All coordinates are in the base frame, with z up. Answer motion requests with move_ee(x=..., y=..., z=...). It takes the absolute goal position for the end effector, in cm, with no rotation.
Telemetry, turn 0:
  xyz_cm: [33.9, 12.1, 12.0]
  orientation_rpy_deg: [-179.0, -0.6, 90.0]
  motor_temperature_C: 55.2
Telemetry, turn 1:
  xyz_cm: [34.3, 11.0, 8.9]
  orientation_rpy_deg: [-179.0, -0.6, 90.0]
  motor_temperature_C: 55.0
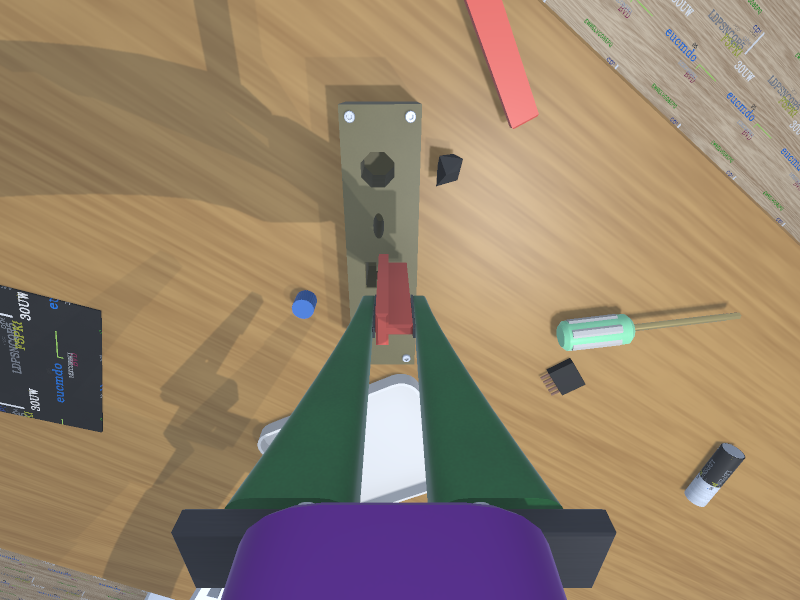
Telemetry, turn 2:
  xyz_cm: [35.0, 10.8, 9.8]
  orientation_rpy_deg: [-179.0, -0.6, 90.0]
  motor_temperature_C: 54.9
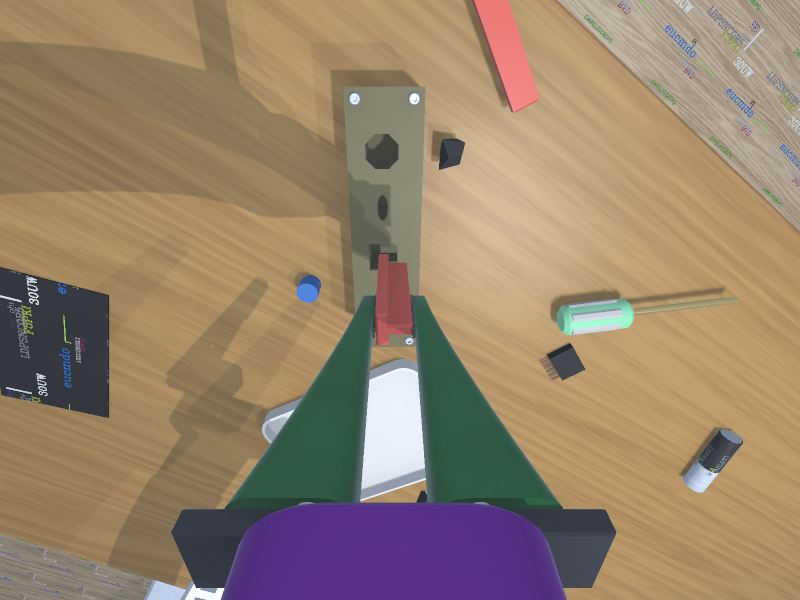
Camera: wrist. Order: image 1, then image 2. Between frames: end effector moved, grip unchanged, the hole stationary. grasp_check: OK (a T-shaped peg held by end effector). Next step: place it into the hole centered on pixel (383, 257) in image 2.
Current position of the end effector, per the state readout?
[35.0, 10.8, 9.8]
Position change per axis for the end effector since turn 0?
[1.1, -1.3, -2.2]
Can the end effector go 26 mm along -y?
move_ee(x=35.0, y=8.2, z=9.8)
